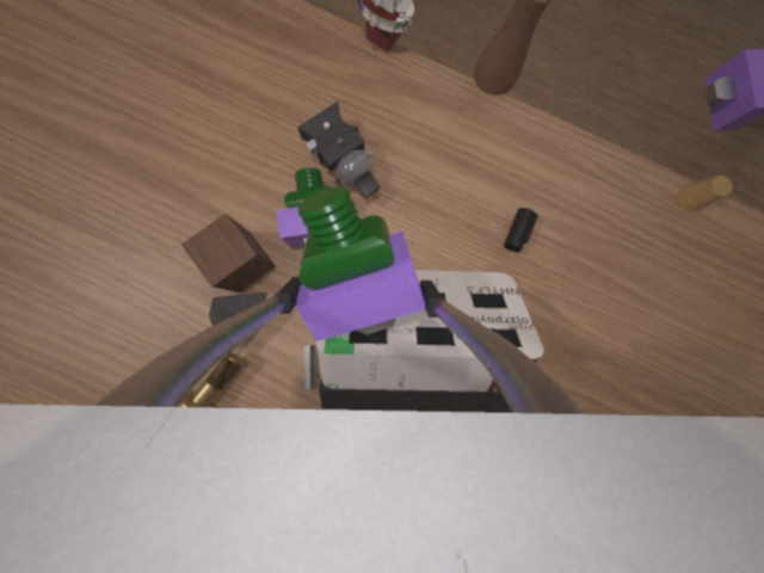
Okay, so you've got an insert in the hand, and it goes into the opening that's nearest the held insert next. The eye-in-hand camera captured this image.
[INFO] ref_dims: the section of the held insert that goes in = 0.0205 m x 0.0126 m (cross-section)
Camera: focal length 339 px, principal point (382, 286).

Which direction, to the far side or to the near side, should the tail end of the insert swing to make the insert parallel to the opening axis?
Near side
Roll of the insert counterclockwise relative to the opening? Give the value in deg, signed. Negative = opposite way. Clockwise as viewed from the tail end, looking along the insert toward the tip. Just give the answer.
6
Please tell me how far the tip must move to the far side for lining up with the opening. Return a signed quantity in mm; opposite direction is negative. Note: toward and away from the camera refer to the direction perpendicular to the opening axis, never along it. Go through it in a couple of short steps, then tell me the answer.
Tip at (379, 324), opening at (368, 334)
Gap along the axis ≈ 9.7 mm
Pushed straight in, it lands at (378, 336)
Its miss has a component of 1.4 px to the near side
Scale that way ≈ 1.44 px/mm
Offset = 1.4 / 1.44 = 1.0 mm
Answer: 1.0
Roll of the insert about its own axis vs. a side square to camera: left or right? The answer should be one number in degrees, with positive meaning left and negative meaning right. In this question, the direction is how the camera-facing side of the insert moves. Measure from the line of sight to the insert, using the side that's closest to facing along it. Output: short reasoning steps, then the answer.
Across its tip, its midline runs from (366, 328) to (392, 320)
Square to the camera, that would run from (366, 330) to (391, 318)
So it's rolled about 12° left
Answer: 12
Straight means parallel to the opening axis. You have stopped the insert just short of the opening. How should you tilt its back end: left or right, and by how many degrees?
Right, 20°
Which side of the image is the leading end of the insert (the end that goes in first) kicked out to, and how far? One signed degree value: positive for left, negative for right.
-20°
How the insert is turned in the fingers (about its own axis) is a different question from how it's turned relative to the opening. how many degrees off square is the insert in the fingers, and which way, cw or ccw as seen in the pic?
5° ccw
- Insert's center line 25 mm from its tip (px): (363, 288)
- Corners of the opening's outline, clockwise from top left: (350, 324), (387, 325), (387, 344), (348, 343)
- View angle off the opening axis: 39°
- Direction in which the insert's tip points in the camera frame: [0.31, 0.75, 0.59]
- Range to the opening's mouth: 18.7 cm
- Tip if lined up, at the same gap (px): (368, 322)
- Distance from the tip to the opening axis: 5.6 mm
